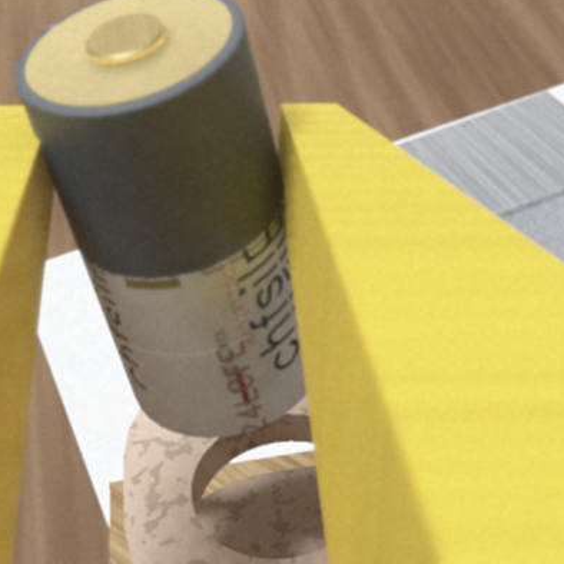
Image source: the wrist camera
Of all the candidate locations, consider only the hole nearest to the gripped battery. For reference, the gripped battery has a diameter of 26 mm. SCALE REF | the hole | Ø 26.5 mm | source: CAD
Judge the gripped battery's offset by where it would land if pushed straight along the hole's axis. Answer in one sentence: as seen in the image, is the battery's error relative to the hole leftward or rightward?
Its error is leftward.
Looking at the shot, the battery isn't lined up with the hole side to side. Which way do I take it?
Right
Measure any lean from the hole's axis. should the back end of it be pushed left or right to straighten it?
right
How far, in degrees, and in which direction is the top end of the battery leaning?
4° to the left
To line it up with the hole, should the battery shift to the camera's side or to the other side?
the other side
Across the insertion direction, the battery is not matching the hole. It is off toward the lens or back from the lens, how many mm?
Toward the lens, 2 mm.
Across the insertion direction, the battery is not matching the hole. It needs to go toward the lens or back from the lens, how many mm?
Back from the lens, 2 mm.
